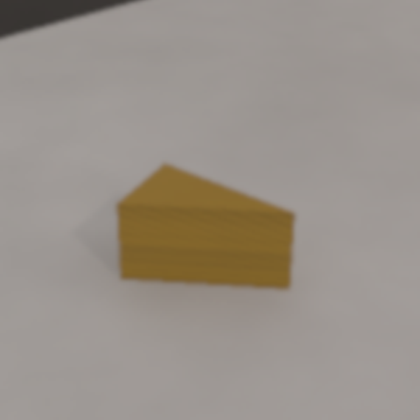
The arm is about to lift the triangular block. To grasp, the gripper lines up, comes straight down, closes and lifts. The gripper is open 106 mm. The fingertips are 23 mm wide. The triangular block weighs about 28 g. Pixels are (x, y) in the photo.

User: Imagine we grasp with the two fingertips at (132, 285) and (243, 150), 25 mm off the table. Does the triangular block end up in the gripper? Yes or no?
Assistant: Yes
